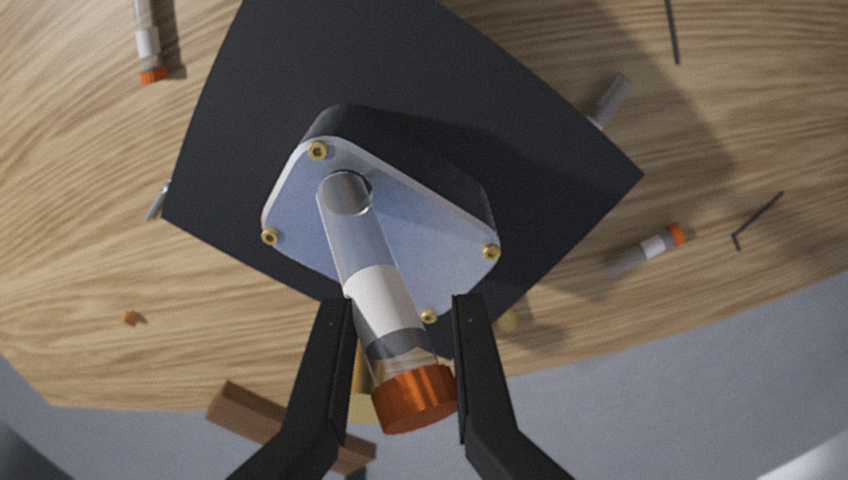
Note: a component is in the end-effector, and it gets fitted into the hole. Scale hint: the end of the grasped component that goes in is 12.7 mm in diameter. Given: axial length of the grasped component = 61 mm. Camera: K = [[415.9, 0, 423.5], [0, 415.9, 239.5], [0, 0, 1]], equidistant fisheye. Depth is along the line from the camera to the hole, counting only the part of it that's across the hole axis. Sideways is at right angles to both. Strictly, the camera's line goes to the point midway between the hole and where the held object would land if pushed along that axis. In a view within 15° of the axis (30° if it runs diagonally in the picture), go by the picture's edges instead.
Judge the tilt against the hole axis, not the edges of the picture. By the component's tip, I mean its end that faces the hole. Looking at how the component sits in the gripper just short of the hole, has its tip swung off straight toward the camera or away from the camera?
Its tip has swung 9° toward the camera.
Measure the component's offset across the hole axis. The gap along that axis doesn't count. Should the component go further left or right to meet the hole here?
right
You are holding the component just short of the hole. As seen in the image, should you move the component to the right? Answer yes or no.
Yes
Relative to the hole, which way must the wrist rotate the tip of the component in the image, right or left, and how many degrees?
Right, 26 degrees
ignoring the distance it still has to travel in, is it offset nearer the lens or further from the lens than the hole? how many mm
nearer the lens, 3 mm
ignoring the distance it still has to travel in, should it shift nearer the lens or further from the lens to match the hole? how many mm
further from the lens, 3 mm
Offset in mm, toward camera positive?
3 mm
